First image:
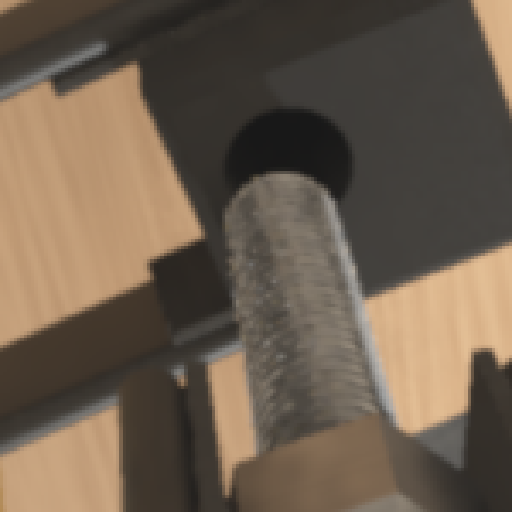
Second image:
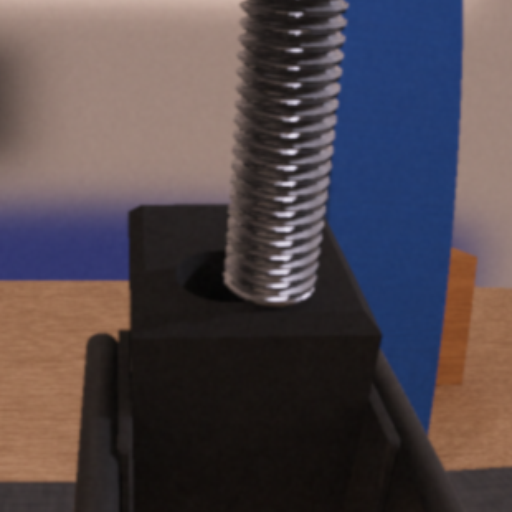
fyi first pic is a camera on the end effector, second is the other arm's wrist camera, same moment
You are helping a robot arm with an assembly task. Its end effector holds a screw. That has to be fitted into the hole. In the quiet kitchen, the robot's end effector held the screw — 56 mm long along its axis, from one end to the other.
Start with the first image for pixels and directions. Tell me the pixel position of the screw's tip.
(281, 223)
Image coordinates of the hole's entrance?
(288, 168)
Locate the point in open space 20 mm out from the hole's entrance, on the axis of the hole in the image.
(319, 268)
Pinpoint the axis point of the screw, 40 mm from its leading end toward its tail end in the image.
(336, 481)
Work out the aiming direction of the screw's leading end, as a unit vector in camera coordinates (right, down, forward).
[0.00, -0.52, 0.86]
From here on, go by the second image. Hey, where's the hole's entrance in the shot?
(226, 275)
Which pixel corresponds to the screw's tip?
(269, 282)
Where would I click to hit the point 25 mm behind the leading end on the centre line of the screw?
(290, 52)
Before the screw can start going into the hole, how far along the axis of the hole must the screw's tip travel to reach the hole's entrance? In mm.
0.4 mm
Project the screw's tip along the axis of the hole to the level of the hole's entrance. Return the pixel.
(269, 286)
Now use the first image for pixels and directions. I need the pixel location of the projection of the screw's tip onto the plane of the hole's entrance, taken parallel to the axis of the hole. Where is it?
(280, 221)
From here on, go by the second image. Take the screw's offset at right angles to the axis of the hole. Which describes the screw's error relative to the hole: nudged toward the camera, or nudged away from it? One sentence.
It's nudged toward the camera.
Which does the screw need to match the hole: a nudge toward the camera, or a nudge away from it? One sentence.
It needs a nudge away from the camera.
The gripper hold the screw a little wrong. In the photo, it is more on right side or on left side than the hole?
Right side
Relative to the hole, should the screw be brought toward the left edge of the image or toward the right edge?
It should be brought toward the left edge.
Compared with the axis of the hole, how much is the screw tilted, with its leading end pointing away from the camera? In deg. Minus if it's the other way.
1.0
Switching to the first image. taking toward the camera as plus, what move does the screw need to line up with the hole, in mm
+4.6 mm
